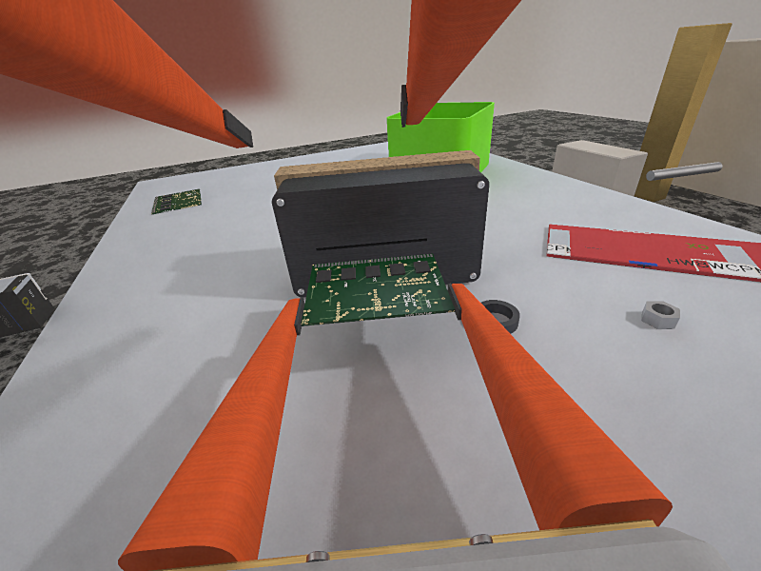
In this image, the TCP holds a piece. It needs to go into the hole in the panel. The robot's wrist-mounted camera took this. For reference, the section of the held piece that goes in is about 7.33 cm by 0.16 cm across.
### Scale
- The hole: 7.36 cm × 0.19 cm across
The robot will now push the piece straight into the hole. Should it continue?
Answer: Yes. It's lined up and straight, so guide it straight in.
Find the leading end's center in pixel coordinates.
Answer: (373, 260)
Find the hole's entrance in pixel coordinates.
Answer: (371, 244)
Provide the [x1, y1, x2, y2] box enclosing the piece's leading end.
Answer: [315, 253, 430, 266]
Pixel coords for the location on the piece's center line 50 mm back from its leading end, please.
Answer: (377, 309)
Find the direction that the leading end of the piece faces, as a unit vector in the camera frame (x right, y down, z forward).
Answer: [-0.06, -0.54, 0.84]
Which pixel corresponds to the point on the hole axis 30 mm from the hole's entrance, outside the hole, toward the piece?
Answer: (373, 267)
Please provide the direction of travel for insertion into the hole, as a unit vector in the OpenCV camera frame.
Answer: [-0.06, -0.54, 0.84]
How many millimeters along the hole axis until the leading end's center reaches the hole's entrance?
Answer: 21.1 mm
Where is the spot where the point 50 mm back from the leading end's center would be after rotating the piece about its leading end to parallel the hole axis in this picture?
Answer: (377, 309)
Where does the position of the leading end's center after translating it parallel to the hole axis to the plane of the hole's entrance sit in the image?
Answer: (371, 244)
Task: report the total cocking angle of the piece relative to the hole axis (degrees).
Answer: 0 degrees
